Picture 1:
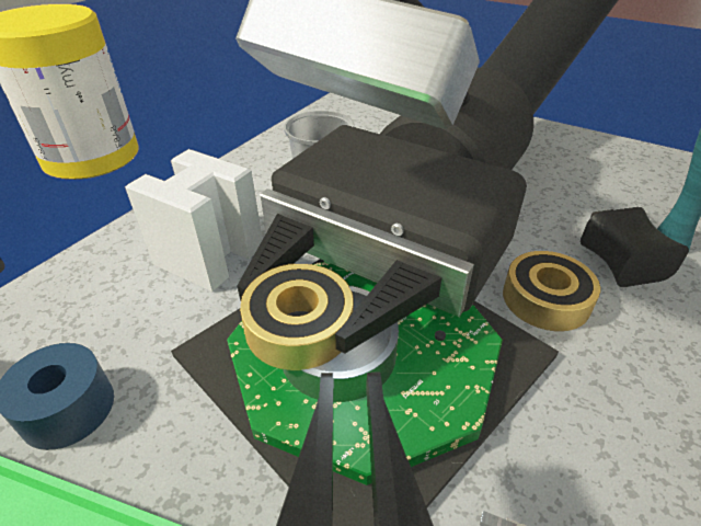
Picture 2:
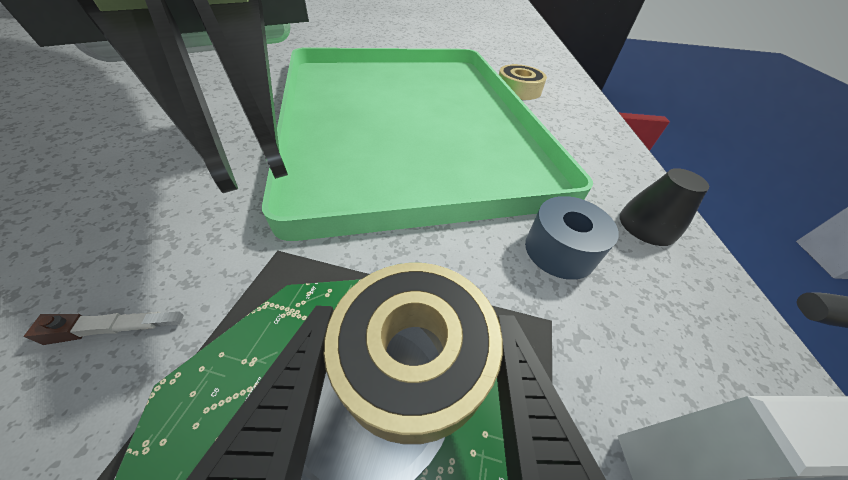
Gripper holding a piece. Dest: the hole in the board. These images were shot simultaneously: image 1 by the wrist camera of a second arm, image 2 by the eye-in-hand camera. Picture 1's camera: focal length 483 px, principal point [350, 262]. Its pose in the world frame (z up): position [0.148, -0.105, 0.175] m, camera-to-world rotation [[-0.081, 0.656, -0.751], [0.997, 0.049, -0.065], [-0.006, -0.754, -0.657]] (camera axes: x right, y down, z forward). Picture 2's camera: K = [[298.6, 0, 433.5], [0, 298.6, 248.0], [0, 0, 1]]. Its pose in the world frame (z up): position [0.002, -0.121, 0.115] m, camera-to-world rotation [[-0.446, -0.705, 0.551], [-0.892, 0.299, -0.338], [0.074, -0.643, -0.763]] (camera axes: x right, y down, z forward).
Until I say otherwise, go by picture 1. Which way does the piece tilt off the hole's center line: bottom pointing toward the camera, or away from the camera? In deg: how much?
away, 1°
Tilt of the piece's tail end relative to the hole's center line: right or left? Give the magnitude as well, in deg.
right, 1°
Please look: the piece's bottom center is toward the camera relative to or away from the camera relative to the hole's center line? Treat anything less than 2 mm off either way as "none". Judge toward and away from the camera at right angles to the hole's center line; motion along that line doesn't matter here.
none
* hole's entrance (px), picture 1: [337, 327]
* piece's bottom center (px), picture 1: [299, 325]
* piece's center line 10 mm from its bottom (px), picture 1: [297, 307]
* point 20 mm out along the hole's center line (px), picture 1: [336, 289]
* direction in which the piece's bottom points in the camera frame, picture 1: [-0.02, 0.75, 0.66]
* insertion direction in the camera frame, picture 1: [0.01, 0.75, 0.66]
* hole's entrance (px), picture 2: [363, 383]
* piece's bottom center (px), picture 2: [414, 354]
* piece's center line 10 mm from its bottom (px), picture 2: [414, 338]
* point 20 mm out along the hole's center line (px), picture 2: [352, 353]
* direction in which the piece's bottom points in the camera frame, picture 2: [-0.05, 0.64, 0.77]
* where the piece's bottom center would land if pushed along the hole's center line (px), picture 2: [414, 355]
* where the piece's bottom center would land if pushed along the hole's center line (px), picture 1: [299, 327]
